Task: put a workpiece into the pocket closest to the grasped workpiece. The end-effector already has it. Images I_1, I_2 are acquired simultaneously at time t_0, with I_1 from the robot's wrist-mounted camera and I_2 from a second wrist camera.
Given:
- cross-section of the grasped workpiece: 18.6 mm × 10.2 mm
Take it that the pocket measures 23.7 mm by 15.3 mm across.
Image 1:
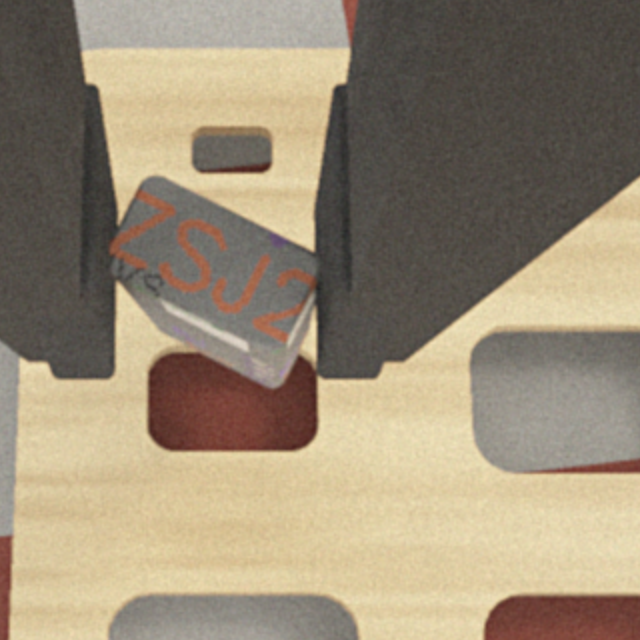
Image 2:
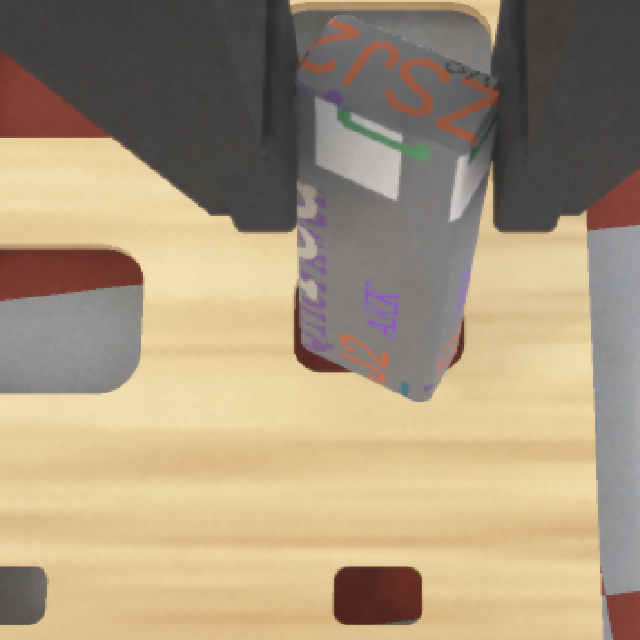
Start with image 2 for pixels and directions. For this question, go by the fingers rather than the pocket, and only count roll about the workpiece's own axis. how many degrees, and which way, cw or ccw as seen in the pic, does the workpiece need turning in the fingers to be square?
27° ccw
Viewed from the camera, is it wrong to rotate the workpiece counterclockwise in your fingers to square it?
No
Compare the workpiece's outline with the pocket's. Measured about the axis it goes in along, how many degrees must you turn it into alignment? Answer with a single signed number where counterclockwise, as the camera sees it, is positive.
+27 degrees
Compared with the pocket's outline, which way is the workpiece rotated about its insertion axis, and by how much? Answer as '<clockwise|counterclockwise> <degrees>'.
clockwise 27
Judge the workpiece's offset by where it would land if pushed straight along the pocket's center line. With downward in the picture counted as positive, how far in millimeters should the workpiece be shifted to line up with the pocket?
-6.5 mm
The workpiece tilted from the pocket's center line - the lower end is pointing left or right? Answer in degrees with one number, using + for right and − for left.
-3
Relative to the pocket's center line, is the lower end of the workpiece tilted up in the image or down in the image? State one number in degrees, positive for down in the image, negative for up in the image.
14
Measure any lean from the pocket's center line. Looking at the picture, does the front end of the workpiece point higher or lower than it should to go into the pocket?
lower
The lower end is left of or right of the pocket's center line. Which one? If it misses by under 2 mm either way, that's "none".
none
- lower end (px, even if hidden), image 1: (232, 325)
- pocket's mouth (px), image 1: (232, 398)
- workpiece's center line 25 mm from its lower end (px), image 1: (225, 302)
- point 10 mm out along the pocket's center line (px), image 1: (233, 376)
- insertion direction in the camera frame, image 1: [0.00, 0.27, 0.96]
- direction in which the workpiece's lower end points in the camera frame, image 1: [0.04, 0.03, 1.00]
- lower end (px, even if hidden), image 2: (378, 345)
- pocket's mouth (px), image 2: (378, 318)
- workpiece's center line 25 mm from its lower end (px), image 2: (386, 246)
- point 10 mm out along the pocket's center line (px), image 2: (377, 299)
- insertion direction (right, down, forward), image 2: [0.00, 0.27, 0.96]
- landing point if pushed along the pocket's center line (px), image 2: (379, 364)
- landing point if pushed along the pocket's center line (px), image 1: (231, 353)
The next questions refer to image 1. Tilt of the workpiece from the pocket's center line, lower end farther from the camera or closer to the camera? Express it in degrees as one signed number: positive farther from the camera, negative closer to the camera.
14
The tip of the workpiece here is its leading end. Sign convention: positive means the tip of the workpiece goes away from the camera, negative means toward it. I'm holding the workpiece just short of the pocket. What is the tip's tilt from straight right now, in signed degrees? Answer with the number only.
14
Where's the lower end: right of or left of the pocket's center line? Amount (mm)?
0.4 mm left
